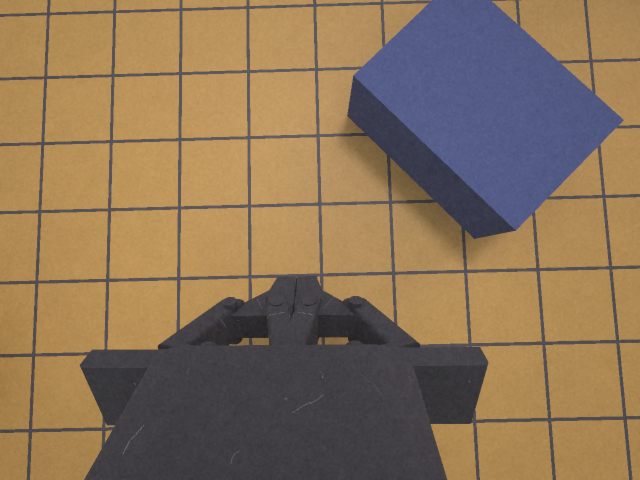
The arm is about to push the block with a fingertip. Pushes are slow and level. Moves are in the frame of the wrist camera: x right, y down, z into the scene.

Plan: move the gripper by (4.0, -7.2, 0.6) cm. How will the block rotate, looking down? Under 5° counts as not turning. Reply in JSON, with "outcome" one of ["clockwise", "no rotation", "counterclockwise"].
{"outcome": "clockwise"}

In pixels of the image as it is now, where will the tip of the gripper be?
(399, 100)

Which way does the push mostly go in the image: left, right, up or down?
up

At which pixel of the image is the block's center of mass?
(468, 117)

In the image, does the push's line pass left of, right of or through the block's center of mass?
Left of it
